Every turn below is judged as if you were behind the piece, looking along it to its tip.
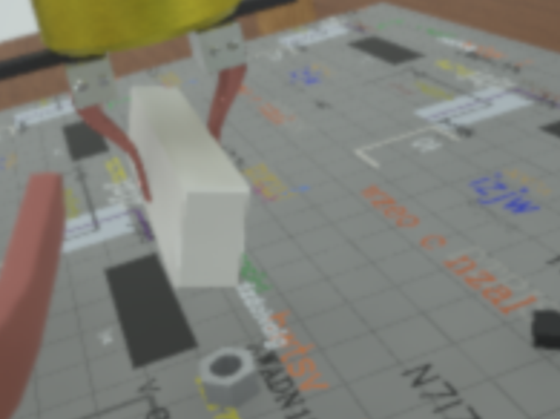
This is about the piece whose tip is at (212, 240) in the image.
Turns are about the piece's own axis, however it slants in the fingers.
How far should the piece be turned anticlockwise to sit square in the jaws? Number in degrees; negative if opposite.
-18
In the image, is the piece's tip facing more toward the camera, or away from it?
toward
